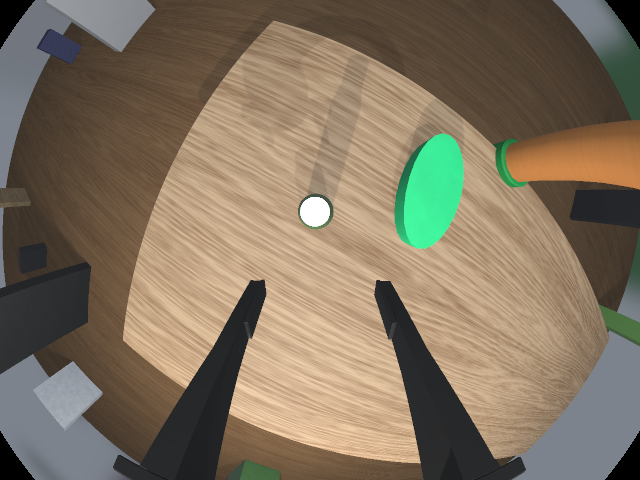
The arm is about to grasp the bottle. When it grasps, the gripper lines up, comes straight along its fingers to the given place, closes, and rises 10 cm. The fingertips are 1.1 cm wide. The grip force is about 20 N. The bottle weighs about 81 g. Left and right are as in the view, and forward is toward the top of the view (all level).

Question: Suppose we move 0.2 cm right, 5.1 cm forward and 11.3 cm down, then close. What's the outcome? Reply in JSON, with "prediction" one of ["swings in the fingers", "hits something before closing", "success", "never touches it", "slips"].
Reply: {"prediction": "success"}

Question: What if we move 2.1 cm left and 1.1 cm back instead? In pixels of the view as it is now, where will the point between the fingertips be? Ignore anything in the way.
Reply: (284, 305)

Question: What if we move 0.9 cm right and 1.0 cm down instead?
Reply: (334, 282)
